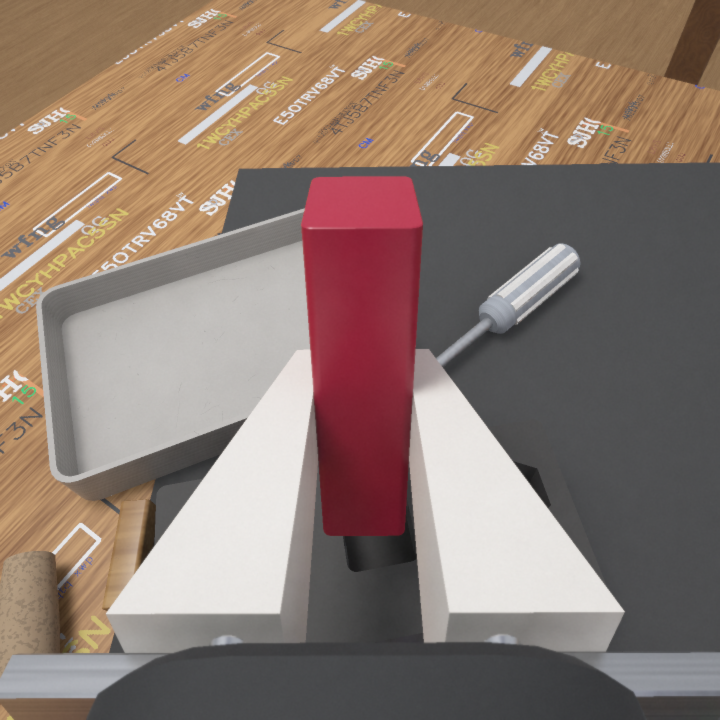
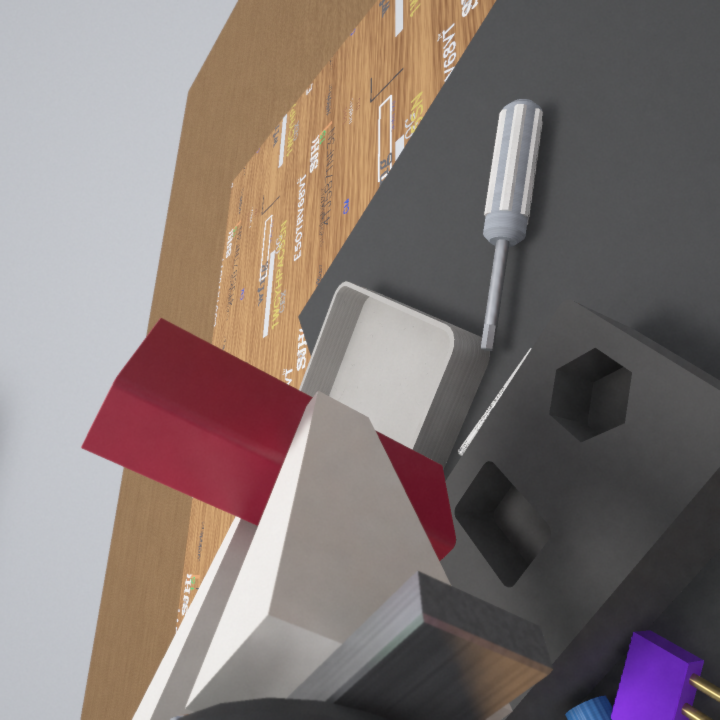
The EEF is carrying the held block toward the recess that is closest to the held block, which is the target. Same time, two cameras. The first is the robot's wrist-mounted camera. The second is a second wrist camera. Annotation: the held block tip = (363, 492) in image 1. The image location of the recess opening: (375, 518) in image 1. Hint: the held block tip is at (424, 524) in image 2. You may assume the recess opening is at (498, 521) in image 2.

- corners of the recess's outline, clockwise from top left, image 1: (334, 479), (400, 467), (420, 559), (348, 573)
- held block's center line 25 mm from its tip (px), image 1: (363, 429)
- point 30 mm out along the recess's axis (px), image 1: (372, 486)
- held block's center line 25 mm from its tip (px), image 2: (348, 487)
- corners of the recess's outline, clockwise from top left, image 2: (488, 457), (554, 531), (508, 592), (451, 512)
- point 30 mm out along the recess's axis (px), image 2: (425, 514)
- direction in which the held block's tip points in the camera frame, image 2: [0.84, 0.47, 0.26]
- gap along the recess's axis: 29.2 mm
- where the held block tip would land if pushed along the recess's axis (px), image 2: (495, 530)
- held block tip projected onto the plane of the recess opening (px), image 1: (368, 522)

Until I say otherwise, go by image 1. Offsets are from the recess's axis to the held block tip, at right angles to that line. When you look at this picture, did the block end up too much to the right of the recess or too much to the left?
left

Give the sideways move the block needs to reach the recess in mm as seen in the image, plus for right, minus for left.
+2.7 mm

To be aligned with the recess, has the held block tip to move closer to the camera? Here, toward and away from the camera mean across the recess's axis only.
no

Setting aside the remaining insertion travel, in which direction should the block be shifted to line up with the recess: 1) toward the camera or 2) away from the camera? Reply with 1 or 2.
2

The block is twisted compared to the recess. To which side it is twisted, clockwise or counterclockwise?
Clockwise

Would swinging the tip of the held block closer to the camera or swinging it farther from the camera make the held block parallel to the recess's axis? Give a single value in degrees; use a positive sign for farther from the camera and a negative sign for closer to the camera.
21

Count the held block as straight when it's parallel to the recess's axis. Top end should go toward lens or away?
toward
